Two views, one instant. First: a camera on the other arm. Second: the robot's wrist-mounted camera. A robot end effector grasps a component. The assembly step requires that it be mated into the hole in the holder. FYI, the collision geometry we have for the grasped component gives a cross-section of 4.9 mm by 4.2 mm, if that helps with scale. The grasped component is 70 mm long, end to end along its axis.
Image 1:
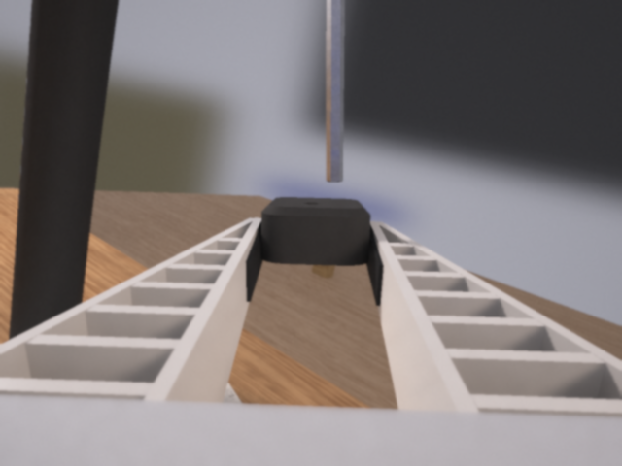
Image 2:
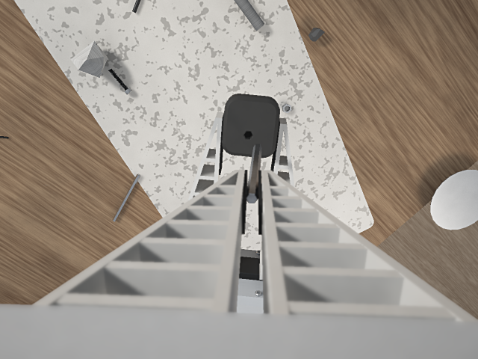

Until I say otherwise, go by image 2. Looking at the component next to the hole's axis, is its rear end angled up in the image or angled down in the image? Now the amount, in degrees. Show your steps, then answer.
Leading end at [257, 147]
50 mm back along its center line: [253, 180]
If it were straight, that would be at [258, 174]
The difference has a component of 6.3 px down in the image
At about 2.18 px/mm, that's 6.3 / 2.18 = 2.9 mm
Its rear end leans asin(2.9 / 50) = 3° that way, so its leading end points up in the image
So: 3 degrees down

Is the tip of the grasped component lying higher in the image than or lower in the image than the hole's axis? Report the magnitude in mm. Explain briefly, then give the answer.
Leading end at [257, 147], hole at [248, 135]
Gap along the axis ≈ 7.1 mm
Pushed straight in, it lands at [257, 144]
Its miss has a component of 9.2 px down in the image
Scale that way ≈ 1.7 px/mm
Offset = 9.2 / 1.7 = 5.4 mm
So: 5.4 mm lower

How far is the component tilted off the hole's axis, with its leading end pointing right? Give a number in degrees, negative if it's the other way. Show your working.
Leading end at [257, 147]
50 mm back along its center line: [253, 180]
If it were straight, that would be at [258, 174]
The difference has a component of 4.3 px left
At about 2.29 px/mm, that's 4.3 / 2.29 = 1.9 mm
Its rear end leans asin(1.9 / 50) = 2° that way, so its leading end points right
So: 2

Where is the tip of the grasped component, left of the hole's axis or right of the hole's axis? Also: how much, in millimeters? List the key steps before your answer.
Leading end at [257, 147], hole at [248, 135]
Gap along the axis ≈ 7.1 mm
Pushed straight in, it lands at [257, 144]
Its miss has a component of 9.4 px right
Scale that way ≈ 1.73 px/mm
Offset = 9.4 / 1.73 = 5.4 mm
So: 5.4 mm right

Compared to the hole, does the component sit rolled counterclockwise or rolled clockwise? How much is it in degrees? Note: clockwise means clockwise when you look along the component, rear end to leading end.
Can't tell exactly from this view: somewhere between 14 degrees clockwise and 15 degrees counterclockwise. A closer look or another angle would help.

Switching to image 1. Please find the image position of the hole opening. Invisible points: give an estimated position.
[313, 203]

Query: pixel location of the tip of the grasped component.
[334, 181]

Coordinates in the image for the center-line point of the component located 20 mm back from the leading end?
[334, 110]

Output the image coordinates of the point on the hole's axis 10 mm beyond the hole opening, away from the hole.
[314, 170]

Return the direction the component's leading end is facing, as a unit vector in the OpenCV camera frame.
[0.01, 0.97, 0.23]

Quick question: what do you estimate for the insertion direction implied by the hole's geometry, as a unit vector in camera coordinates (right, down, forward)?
[-0.03, 0.99, 0.17]

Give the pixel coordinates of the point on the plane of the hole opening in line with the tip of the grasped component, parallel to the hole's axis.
[333, 205]

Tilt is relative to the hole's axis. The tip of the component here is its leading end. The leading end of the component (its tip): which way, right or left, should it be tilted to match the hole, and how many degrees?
Left, 2°

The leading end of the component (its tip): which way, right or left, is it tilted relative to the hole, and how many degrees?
Right, 2°

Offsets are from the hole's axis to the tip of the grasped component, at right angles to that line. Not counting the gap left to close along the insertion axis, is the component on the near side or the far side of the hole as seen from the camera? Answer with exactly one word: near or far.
near

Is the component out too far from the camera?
No
